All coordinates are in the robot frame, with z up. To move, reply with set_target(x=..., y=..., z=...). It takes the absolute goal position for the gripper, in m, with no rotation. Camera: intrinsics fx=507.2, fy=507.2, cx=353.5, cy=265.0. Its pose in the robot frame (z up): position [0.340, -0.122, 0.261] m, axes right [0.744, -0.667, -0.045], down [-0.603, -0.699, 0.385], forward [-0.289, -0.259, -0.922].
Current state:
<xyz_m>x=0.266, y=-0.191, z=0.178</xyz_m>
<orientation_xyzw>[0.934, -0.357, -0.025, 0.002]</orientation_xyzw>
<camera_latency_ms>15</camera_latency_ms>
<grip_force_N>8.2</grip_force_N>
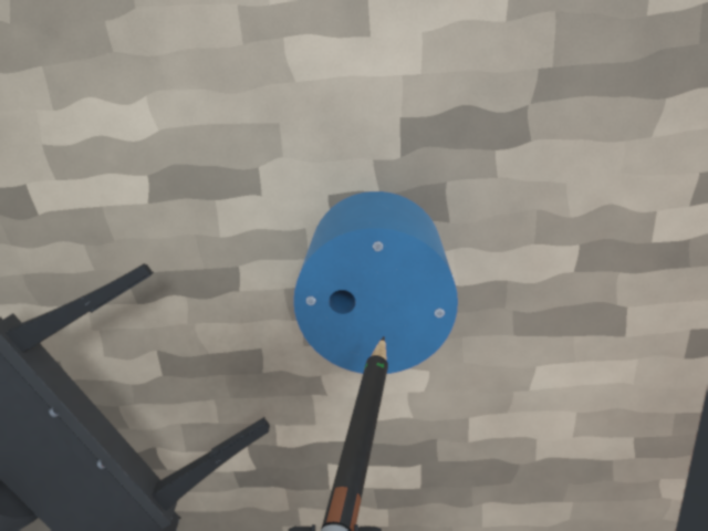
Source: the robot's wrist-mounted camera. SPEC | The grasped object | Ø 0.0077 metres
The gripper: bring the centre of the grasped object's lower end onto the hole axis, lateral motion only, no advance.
set_target(x=0.248, y=-0.184, z=0.178)
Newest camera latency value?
15 ms
